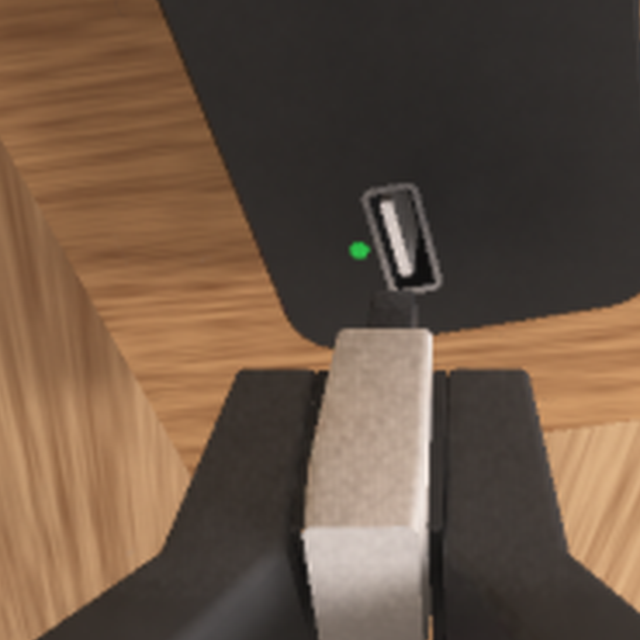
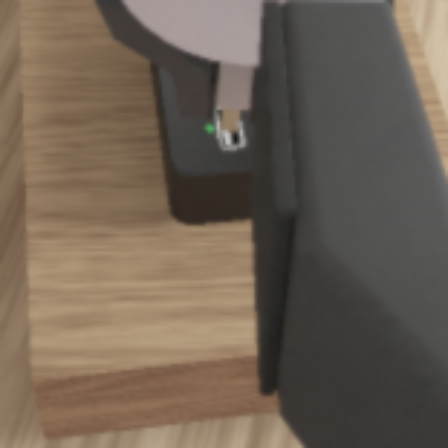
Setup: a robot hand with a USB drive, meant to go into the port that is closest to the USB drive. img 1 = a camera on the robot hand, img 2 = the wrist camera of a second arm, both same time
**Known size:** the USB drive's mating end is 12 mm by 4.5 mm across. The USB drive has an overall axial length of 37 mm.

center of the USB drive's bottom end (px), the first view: (396, 339)
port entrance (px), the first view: (403, 241)
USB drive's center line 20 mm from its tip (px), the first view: (383, 458)
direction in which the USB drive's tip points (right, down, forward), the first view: [-0.01, -0.58, 0.82]
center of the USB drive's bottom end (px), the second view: (230, 113)
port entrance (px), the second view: (229, 127)
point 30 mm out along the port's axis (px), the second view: (233, 55)
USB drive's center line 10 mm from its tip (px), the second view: (233, 88)
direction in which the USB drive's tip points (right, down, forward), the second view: [-0.05, 0.70, 0.72]
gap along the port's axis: 13 mm
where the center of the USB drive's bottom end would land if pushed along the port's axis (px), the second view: (228, 142)
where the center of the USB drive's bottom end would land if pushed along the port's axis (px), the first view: (406, 279)
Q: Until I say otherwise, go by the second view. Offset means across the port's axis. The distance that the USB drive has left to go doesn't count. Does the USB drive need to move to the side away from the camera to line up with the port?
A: Yes
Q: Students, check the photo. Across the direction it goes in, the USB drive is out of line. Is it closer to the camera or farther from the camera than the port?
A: Closer
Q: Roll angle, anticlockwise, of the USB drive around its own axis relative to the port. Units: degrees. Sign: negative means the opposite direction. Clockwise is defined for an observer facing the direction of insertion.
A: -12.0
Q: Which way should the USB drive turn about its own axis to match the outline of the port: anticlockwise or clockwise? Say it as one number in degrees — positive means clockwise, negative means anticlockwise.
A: -12.0
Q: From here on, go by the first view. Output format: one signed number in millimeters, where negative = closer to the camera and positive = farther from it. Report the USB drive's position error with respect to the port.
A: 5
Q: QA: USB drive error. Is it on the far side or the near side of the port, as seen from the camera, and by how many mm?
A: Far side, 5 mm
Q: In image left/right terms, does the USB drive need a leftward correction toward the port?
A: Yes
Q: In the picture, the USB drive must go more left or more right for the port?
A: More left
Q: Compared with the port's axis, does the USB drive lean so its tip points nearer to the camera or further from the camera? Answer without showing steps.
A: further
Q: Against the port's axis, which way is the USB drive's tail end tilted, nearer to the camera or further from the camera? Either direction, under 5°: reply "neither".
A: neither
